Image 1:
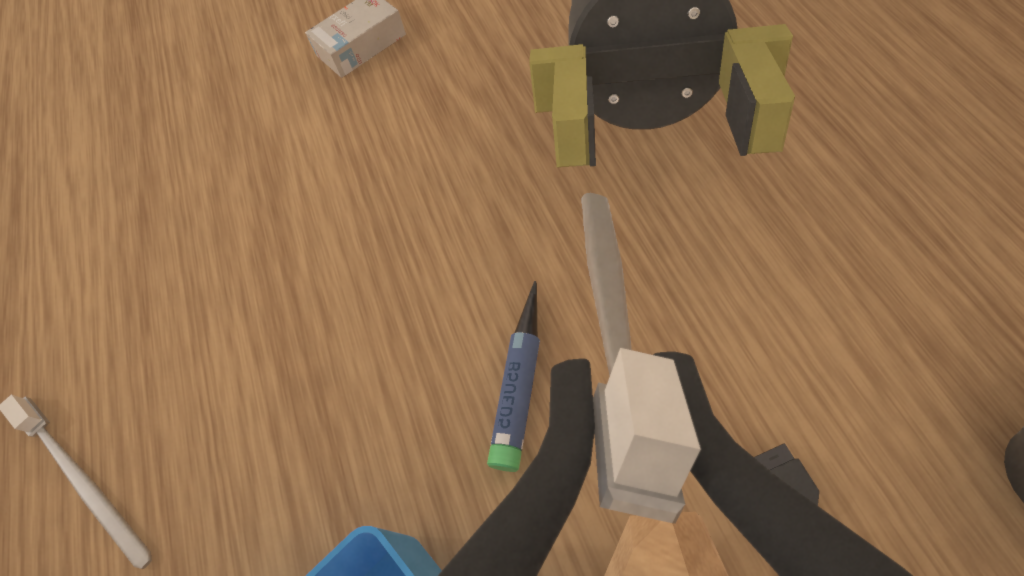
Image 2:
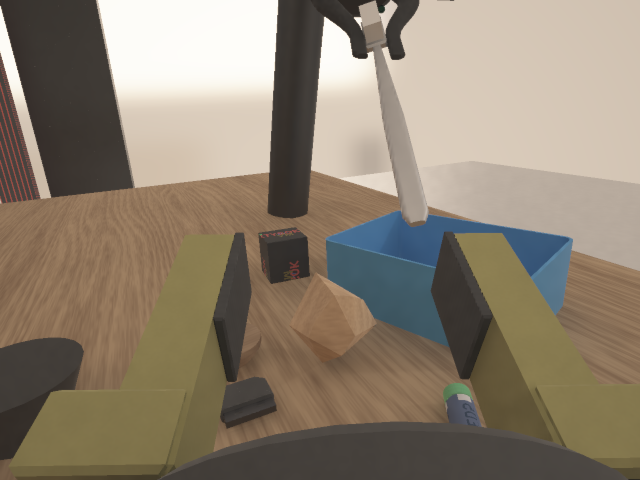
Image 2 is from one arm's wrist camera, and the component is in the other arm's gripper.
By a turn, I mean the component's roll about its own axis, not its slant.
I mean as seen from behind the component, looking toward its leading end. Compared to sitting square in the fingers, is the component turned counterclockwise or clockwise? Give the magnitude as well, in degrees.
21 degrees clockwise
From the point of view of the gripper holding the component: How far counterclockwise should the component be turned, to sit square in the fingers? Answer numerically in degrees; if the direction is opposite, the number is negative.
+21
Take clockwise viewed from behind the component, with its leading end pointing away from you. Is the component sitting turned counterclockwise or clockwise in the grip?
clockwise
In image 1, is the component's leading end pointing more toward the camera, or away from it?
away
